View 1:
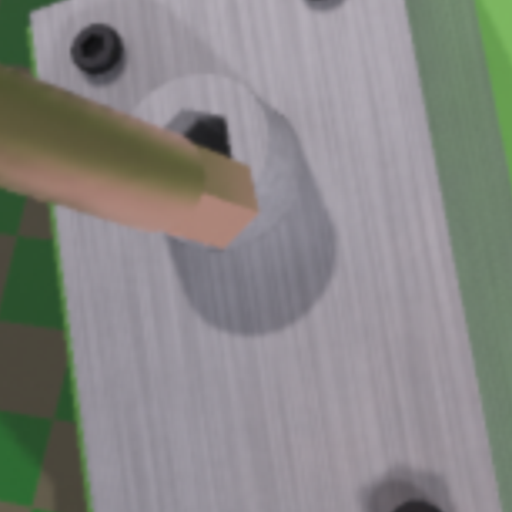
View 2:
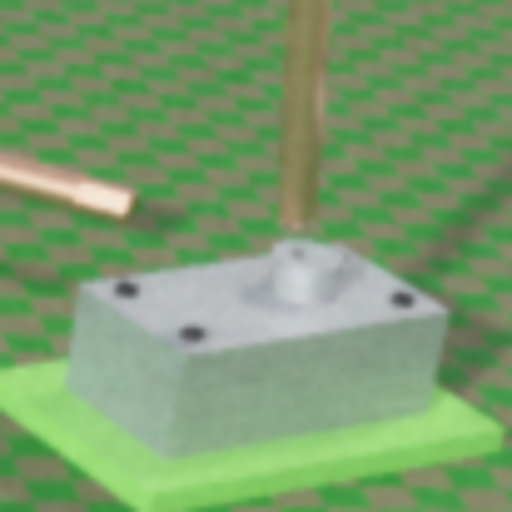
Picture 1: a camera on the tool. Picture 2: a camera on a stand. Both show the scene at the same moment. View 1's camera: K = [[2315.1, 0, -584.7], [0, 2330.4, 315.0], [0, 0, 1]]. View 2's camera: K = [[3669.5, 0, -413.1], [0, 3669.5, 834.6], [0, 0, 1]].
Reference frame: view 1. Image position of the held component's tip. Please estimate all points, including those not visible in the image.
[215, 202]

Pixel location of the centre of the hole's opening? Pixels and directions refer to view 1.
[189, 150]

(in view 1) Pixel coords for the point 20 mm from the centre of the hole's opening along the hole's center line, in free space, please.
[63, 62]

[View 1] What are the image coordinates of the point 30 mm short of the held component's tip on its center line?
[13, 131]

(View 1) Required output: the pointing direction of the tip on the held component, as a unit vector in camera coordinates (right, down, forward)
[0.66, 0.10, 0.75]

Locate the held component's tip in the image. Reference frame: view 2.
[296, 218]

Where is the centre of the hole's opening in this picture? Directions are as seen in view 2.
[309, 255]

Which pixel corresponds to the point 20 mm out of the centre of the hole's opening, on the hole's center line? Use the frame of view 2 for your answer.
[331, 141]

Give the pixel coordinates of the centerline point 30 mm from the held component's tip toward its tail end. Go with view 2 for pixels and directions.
[306, 45]

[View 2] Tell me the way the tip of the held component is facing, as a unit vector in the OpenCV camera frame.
[0.06, 0.81, 0.59]

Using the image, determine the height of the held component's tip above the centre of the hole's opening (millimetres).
9.7 mm

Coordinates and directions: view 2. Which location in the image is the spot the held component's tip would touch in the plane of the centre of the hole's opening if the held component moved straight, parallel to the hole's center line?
[286, 273]

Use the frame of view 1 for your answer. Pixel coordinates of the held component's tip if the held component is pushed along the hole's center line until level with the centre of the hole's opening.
[273, 240]

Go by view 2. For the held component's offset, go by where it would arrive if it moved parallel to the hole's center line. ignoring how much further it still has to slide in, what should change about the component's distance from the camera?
make it farther

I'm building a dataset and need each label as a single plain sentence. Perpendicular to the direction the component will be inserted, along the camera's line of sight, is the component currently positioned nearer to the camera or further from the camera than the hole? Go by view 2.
It is positioned nearer to the camera.

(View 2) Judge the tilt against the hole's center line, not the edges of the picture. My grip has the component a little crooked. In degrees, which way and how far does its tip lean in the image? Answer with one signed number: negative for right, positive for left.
-7°

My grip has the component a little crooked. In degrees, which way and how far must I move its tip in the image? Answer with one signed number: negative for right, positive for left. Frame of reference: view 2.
7°

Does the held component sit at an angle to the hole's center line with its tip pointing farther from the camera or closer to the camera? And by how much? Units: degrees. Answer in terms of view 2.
Farther, 6°

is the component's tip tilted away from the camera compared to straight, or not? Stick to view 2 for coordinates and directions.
yes

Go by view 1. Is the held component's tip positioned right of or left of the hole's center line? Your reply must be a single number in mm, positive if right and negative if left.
5.3

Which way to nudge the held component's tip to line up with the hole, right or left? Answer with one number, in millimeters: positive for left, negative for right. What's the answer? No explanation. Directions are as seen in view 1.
5.3
